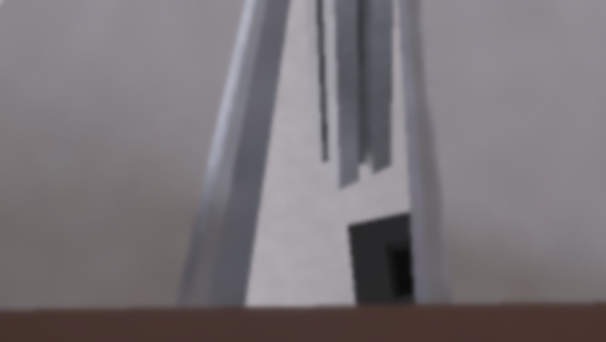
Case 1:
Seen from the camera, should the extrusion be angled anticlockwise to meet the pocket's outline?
No

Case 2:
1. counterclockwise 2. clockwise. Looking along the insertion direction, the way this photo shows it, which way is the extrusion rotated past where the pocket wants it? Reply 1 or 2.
1

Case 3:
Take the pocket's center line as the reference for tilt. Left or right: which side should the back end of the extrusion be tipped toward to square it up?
Left

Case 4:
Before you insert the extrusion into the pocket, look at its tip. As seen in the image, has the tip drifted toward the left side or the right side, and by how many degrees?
The left side, 9 degrees

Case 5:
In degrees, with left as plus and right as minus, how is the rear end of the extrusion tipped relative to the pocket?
-9°

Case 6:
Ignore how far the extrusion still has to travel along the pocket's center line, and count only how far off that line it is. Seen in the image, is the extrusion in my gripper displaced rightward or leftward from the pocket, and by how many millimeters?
Leftward, 8 mm

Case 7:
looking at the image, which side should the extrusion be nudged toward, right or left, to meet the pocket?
right

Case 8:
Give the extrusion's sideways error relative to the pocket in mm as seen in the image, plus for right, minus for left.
-8 mm

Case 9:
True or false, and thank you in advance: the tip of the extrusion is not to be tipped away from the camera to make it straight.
True

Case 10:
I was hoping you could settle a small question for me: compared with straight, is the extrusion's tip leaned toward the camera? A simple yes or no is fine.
No

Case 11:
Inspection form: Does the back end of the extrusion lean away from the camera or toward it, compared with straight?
The back end leans 9° toward the camera.
